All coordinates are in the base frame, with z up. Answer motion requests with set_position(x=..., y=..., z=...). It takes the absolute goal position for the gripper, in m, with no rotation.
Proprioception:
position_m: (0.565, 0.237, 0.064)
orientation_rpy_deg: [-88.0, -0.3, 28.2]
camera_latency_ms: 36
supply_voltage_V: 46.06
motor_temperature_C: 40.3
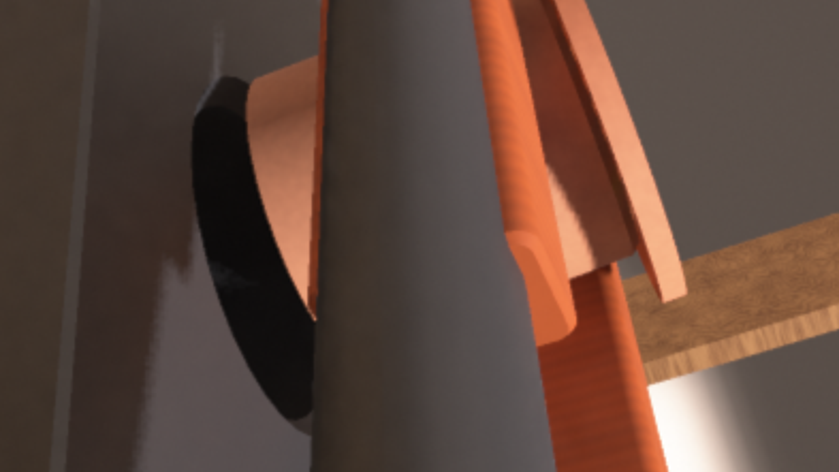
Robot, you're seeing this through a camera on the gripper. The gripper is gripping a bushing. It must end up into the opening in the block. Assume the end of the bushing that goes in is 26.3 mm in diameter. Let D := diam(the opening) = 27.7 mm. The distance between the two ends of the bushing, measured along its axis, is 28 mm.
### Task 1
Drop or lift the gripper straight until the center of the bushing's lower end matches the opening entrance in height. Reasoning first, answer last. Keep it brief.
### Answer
Now at (0.565, 0.237, 0.064)
Move by (0.000, 0.000, -0.002)
x: 0.565 + 0.000 = 0.565
y: 0.237 + 0.000 = 0.237
z: 0.064 - 0.002 = 0.062
=> set_position(x=0.565, y=0.237, z=0.062)
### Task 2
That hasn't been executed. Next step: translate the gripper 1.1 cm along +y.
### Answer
set_position(x=0.565, y=0.248, z=0.064)
